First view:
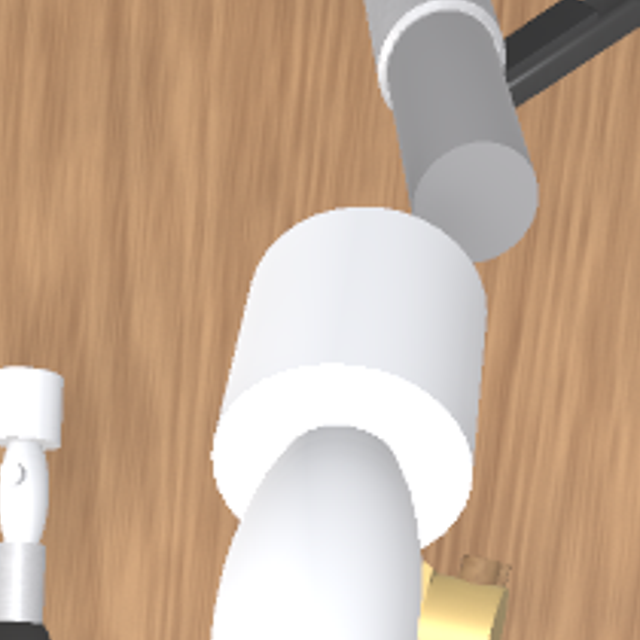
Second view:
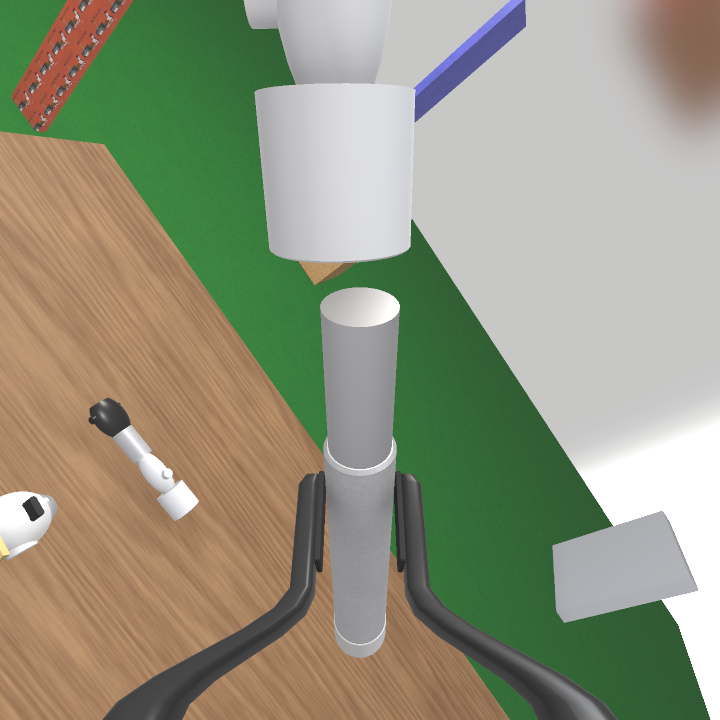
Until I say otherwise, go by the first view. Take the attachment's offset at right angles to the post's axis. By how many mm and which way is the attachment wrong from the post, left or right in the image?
10.5 mm left
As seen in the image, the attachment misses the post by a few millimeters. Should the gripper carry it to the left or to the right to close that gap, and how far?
To the right, 10.5 mm
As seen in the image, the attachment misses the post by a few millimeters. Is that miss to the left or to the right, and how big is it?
To the left, 10.5 mm
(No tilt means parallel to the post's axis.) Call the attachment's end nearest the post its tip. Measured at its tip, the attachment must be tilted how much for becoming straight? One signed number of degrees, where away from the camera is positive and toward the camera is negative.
+3°
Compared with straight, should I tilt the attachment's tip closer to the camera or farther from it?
Farther from the camera.
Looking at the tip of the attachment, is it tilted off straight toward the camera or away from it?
Toward
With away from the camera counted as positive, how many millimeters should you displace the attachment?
-5.3 mm
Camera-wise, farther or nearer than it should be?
Farther
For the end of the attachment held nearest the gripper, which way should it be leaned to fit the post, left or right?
right
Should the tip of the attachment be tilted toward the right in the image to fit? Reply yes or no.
no
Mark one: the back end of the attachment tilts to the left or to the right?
left
